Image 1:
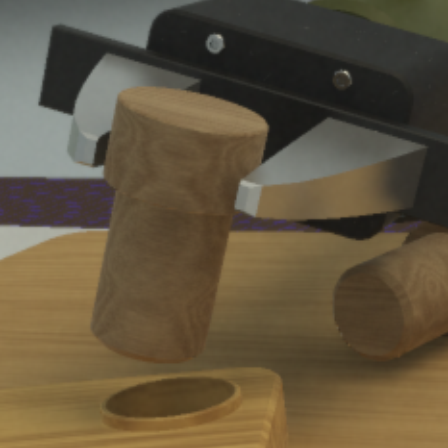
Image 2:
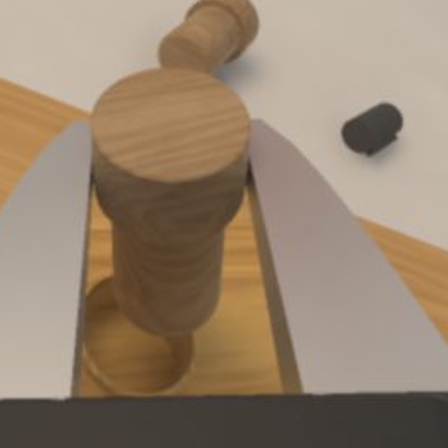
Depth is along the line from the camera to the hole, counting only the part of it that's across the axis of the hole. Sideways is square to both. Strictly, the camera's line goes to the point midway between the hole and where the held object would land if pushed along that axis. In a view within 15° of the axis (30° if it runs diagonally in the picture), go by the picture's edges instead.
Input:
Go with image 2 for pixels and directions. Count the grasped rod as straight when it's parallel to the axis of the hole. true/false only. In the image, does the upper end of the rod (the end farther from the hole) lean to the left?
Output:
true

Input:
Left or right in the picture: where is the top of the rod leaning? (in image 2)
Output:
Left

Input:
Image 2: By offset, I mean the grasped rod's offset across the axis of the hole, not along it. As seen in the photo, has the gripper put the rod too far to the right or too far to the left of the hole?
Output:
It has put it too far to the right.

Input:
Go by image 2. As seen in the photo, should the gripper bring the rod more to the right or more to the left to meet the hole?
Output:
It should bring it more to the left.

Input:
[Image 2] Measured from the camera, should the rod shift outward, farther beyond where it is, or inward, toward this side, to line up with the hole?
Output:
Inward

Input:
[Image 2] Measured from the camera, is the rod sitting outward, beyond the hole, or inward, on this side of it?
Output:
Outward

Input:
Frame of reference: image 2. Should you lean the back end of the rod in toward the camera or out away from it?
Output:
away
